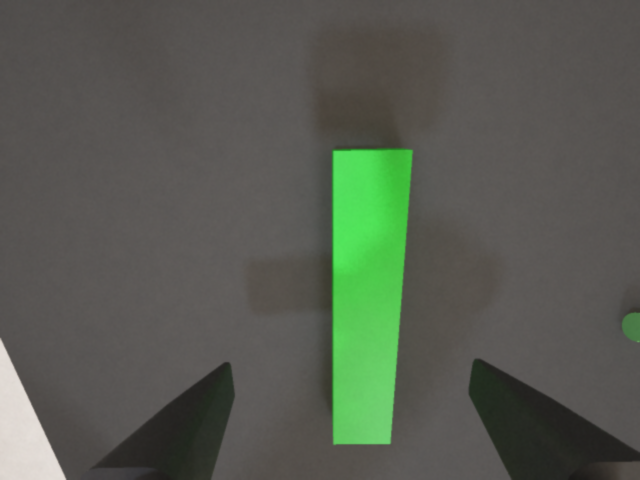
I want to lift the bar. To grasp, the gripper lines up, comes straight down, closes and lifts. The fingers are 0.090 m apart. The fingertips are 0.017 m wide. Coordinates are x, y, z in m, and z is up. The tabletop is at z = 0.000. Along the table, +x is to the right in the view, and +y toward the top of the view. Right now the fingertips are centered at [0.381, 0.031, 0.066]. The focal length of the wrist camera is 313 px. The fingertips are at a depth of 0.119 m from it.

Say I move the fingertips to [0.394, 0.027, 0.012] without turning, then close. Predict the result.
It's held firmly, and lifts cleanly.
